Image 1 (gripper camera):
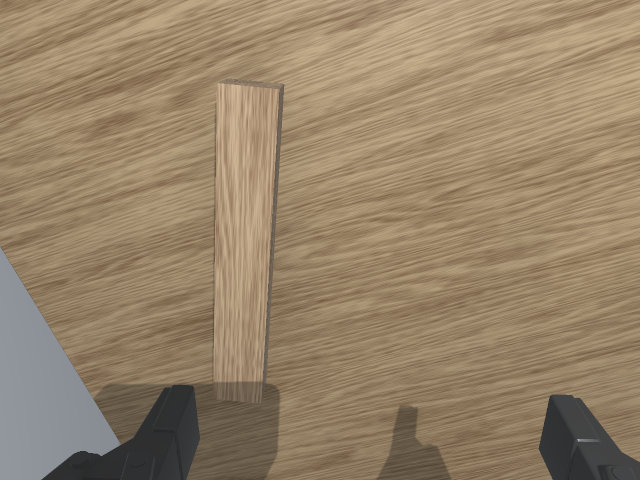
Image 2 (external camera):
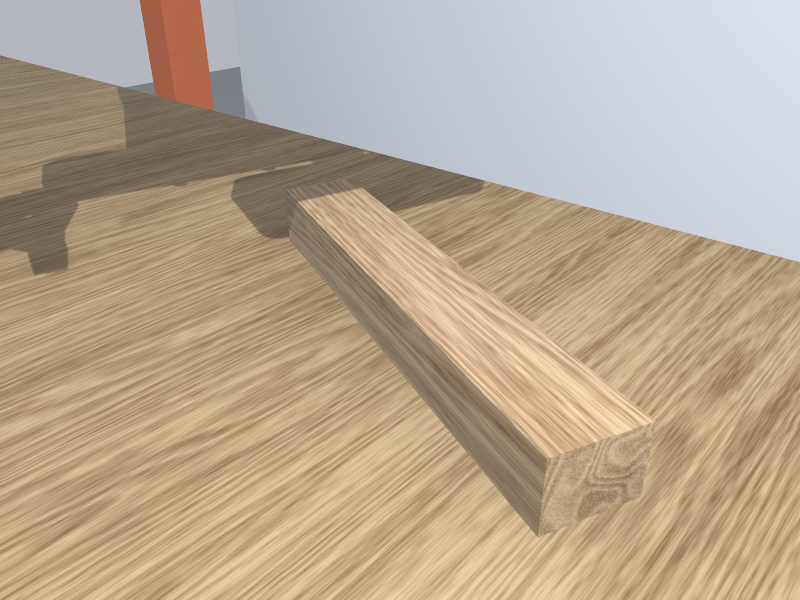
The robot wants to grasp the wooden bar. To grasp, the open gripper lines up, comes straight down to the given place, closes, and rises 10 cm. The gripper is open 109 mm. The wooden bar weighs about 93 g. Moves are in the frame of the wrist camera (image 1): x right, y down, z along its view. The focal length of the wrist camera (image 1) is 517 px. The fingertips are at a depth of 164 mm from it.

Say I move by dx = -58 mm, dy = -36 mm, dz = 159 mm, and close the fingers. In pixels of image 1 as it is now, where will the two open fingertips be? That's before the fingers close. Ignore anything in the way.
(164, 270) and (338, 273)

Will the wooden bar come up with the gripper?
Yes

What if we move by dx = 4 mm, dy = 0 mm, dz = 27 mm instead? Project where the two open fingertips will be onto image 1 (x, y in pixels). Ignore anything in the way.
(226, 388) and (523, 396)

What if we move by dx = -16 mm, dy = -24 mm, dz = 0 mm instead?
(147, 337) and (491, 344)
